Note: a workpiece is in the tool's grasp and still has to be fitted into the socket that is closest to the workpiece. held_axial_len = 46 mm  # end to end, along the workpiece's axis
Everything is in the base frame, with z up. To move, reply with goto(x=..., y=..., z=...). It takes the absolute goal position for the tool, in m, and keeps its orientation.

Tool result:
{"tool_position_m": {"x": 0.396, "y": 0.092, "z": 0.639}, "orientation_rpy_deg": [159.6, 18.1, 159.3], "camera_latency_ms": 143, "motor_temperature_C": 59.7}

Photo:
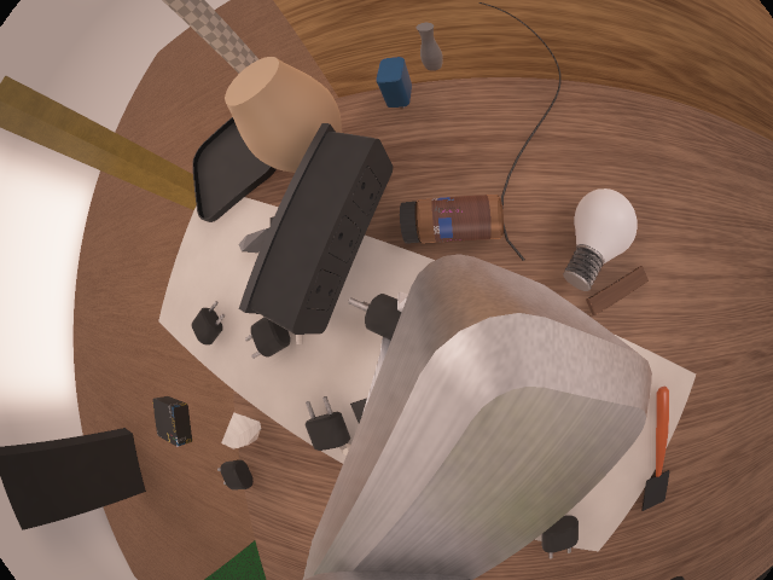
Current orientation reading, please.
[159.6, 18.1, 159.3]
